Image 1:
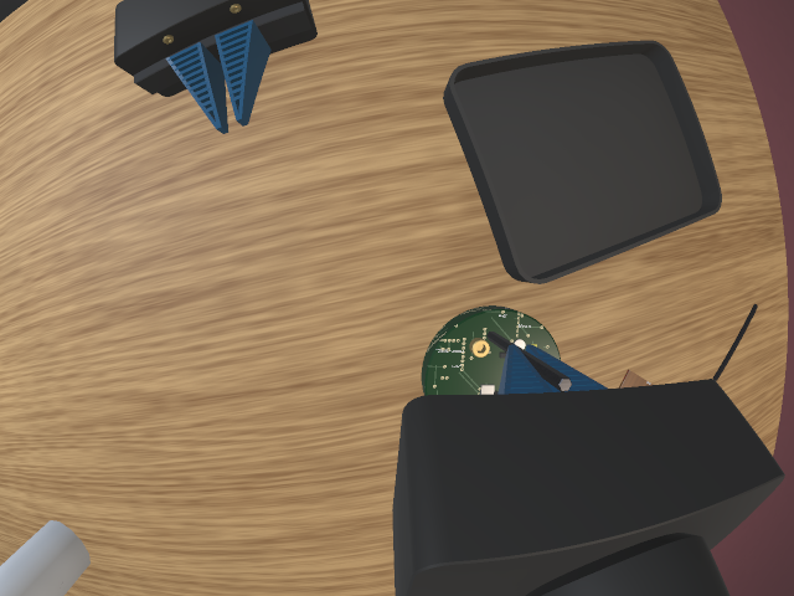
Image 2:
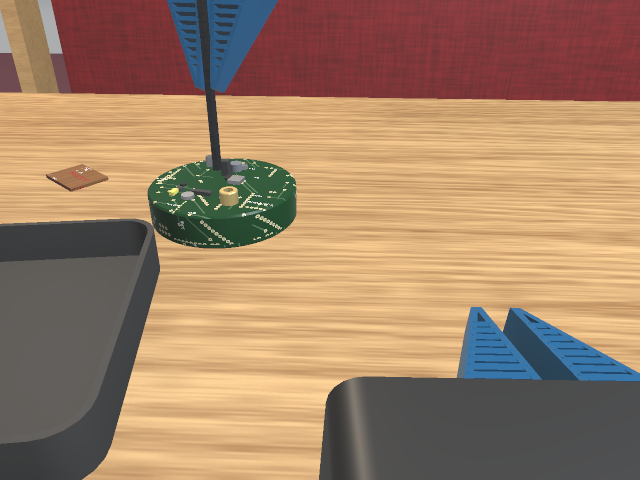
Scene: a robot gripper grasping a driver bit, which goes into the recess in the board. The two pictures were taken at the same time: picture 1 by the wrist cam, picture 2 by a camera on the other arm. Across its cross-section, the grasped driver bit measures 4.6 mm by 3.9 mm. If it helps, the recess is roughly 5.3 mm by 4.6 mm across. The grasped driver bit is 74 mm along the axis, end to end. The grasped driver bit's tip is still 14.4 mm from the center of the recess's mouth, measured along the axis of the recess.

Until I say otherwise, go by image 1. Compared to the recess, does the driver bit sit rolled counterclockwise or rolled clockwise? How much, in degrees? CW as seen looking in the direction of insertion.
Hard to tell from this view: somewhere between 24.0° clockwise and 9.0° counterclockwise. I'd look again from closer, or from another side.
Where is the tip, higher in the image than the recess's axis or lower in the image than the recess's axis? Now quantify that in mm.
higher, 9.4 mm
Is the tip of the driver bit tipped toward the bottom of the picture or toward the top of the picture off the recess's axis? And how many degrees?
0.0°
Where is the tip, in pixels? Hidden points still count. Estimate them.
(491, 335)
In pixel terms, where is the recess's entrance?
(481, 348)
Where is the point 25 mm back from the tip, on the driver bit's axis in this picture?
(509, 347)
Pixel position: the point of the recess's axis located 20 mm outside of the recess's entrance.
(493, 358)
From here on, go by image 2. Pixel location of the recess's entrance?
(228, 189)
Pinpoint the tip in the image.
(217, 169)
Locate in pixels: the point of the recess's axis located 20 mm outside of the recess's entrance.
(225, 150)
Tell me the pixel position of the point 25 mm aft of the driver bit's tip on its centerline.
(212, 115)
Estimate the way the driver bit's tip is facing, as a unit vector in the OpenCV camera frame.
[0.00, 0.87, 0.49]
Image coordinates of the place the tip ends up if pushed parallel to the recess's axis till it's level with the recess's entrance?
(220, 197)
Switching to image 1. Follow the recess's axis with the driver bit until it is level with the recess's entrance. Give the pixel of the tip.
(482, 330)
